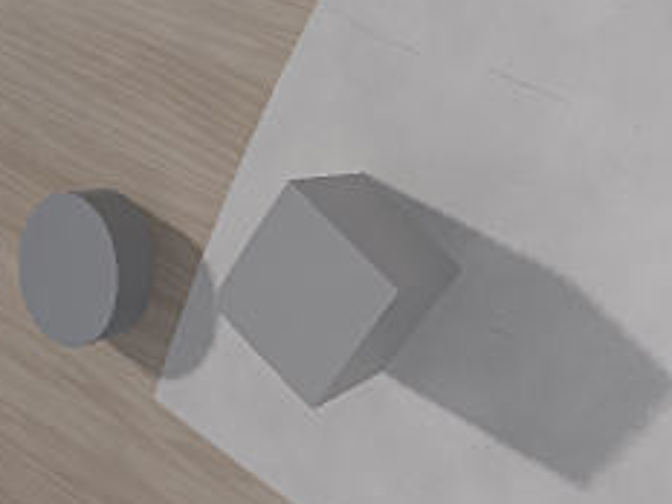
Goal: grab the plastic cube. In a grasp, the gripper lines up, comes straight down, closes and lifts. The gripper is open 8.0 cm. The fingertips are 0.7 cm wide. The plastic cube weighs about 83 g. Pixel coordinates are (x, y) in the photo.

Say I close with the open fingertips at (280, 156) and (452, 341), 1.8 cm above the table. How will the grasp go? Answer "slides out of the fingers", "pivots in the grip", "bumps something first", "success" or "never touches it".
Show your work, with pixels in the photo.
Way in: clear.
The fingers overlap it by 2.7 cm from their tips.
Width at the pads: 4.5 cm
Once gripped, the pads press on it head-on.
Weight: about 83 g
Center of mass: (337, 284), 1.2 cm horizontally from the middle of where it's gripped
The pads can hold that.
Answer: success
